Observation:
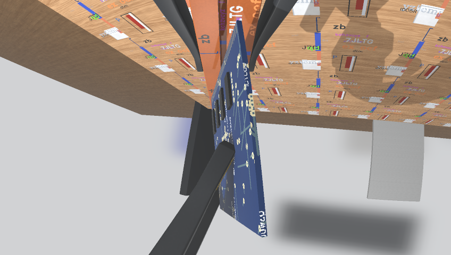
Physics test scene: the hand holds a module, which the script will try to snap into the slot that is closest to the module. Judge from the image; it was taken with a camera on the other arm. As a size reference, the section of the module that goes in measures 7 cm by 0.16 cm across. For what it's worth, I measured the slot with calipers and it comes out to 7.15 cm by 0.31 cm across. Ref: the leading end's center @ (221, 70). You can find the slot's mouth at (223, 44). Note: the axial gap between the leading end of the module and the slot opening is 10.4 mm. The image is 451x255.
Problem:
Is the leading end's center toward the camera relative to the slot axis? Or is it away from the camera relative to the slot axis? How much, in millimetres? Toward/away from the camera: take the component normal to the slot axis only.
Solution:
away, 5.3 mm
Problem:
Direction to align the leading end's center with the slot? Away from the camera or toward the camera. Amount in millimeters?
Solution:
toward, 5.3 mm
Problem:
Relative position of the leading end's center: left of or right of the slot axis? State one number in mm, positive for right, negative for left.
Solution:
-0.6
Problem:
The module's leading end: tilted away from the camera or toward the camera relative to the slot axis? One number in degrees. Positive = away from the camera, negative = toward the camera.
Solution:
2
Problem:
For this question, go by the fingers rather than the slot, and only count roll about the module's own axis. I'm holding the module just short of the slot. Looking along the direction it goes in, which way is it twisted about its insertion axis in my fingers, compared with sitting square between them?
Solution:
Clockwise
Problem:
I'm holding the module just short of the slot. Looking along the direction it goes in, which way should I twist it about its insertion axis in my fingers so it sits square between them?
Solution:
Counterclockwise
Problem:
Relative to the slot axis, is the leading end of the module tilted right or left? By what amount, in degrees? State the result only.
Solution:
left, 5°
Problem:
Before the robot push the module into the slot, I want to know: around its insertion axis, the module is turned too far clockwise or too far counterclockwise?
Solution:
Too far clockwise
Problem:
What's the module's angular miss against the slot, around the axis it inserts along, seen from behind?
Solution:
10 degrees clockwise
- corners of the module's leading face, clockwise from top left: (235, 22), (240, 22), (214, 97), (211, 97)
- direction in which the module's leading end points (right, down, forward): [-0.09, -0.97, 0.23]
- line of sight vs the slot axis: 58°
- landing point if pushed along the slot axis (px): (221, 50)
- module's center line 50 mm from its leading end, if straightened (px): (221, 186)
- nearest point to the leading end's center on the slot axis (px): (223, 65)
